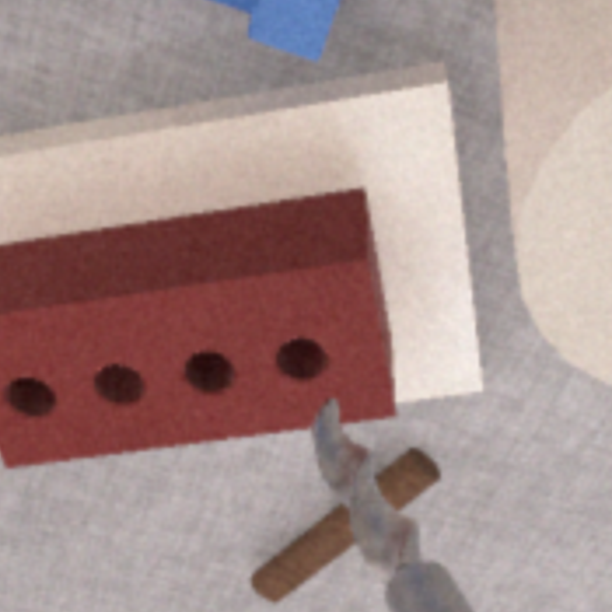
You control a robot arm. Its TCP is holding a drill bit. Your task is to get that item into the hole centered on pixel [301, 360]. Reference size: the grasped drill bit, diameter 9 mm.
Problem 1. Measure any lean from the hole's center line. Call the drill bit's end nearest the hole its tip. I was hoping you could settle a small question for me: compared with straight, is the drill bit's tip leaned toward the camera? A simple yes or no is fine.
No
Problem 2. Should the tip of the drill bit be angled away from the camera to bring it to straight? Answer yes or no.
no
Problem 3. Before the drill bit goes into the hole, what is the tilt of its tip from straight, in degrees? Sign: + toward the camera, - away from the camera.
-16°
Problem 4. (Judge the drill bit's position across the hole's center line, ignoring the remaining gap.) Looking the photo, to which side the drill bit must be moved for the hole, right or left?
Left
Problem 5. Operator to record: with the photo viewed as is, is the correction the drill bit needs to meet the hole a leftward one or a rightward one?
Leftward
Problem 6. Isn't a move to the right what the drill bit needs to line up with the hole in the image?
No
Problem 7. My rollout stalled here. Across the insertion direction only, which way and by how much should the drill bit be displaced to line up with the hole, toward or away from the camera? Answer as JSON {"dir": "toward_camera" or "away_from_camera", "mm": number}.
{"dir": "away_from_camera", "mm": 7.6}
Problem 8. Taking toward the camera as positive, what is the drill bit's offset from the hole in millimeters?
7.6 mm
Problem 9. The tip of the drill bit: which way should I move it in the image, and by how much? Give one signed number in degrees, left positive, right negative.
-13°
